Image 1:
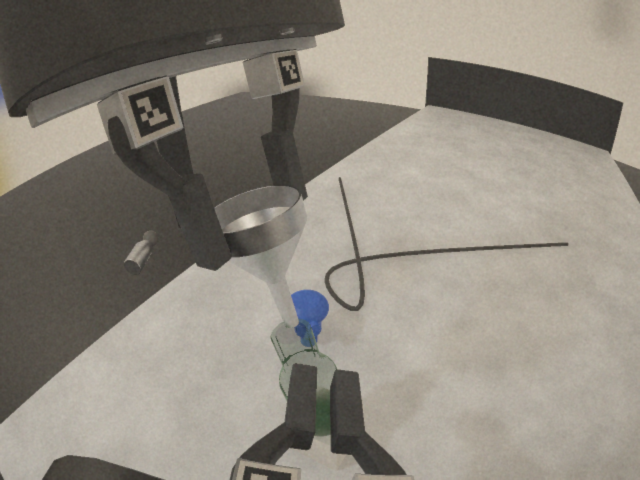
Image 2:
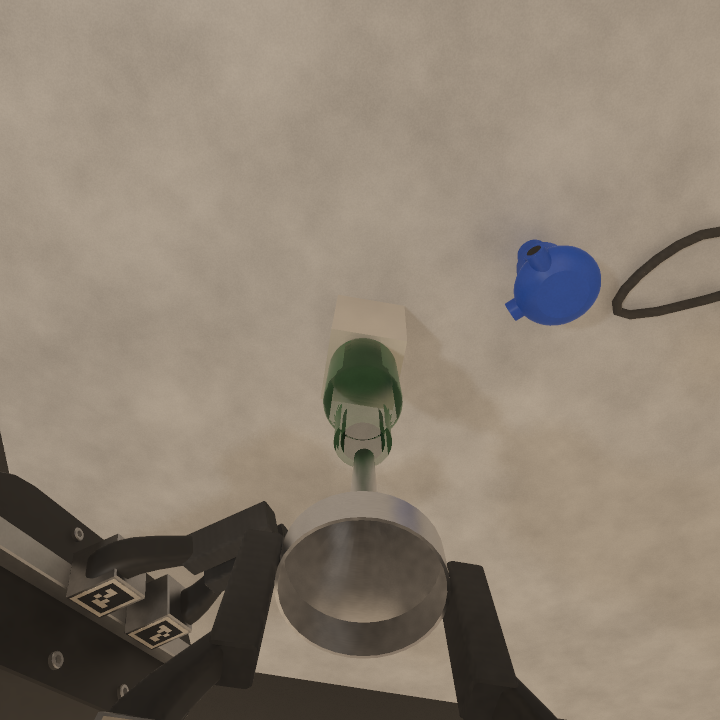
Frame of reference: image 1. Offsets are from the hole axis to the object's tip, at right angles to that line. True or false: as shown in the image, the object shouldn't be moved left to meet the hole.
False
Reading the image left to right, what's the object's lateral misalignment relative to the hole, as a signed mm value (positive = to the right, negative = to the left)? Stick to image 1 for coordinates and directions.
+2 mm
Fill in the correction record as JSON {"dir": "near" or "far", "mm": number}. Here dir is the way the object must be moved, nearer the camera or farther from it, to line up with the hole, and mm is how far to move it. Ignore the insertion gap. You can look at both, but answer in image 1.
{"dir": "far", "mm": 1}
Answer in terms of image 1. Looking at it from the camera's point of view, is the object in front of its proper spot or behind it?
front
